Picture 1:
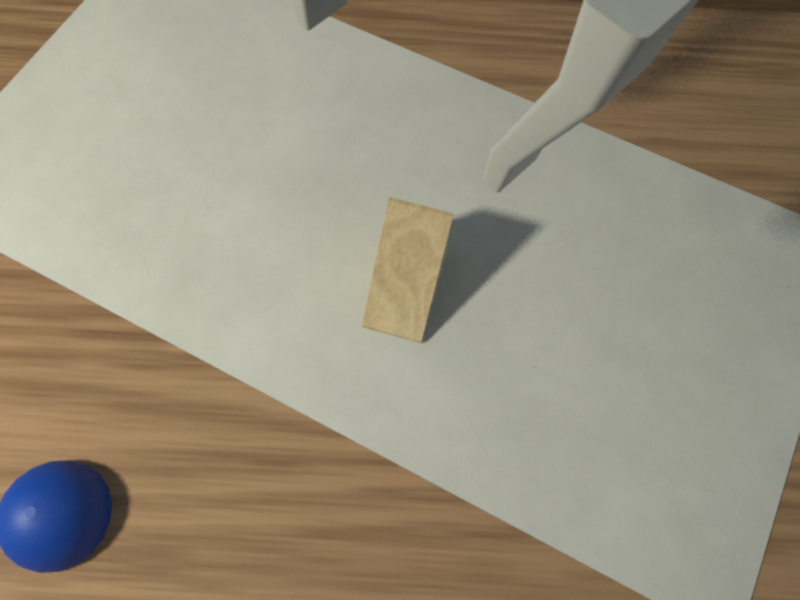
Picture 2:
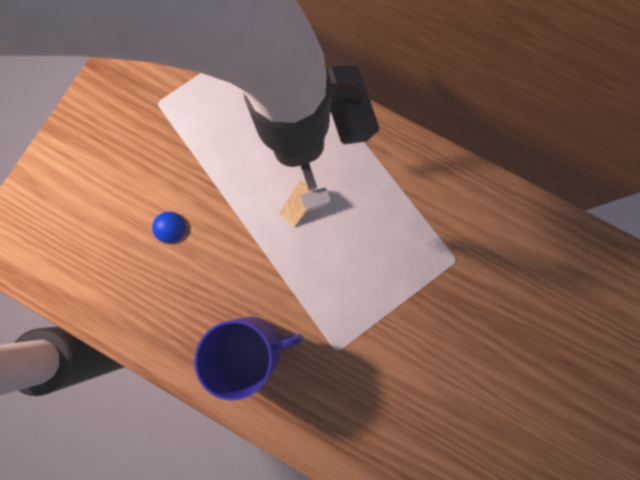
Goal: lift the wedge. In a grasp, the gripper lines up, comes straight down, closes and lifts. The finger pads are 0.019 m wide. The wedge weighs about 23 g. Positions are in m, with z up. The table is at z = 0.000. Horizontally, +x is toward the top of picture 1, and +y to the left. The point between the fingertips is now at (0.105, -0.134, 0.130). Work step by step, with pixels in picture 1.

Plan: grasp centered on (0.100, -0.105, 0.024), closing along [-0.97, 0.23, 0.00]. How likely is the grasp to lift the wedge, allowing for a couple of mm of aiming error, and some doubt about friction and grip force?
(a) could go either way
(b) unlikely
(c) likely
Open fingertips: (321, 317) and (366, 168)
Their height above the table: 0.024 m
Way in: clear.
Between the pads: nothing. They close 0.008 m to the side of it.
Answer: b
